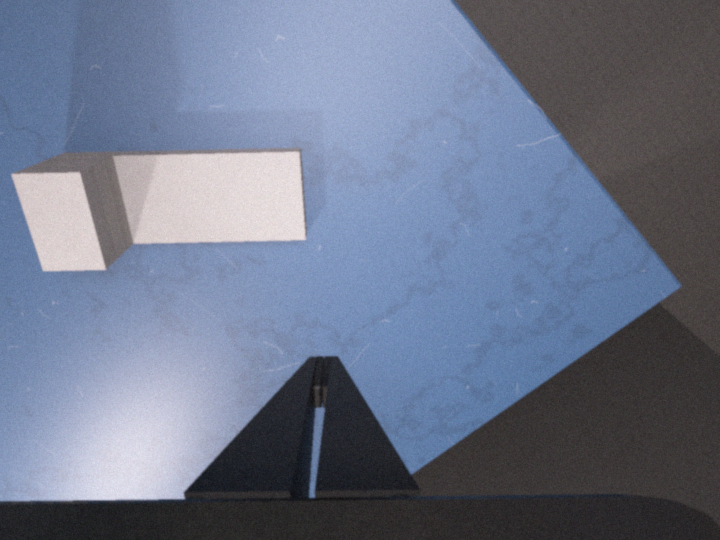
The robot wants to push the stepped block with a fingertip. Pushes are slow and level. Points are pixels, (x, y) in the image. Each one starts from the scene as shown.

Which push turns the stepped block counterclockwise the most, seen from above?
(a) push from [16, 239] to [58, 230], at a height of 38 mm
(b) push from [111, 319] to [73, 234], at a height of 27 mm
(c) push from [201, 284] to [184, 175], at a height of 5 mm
(c)

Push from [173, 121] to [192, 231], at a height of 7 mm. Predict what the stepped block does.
It slides, and turns clockwise by about 40° (seen from above).

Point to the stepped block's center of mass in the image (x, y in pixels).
[142, 203]

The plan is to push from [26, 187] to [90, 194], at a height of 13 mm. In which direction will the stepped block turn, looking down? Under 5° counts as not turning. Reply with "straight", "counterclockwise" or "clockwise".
straight

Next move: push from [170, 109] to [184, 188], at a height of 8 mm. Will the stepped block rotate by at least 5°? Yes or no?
Yes

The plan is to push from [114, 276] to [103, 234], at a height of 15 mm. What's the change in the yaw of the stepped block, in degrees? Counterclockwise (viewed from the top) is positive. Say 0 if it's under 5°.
-11

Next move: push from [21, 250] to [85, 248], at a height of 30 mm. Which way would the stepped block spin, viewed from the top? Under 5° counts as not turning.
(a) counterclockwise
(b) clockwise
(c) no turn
a

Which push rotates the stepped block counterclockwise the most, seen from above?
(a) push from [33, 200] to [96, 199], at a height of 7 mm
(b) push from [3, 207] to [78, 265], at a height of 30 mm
(b)

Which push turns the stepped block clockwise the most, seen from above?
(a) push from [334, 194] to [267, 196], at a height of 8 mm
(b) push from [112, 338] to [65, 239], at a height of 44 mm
(b)
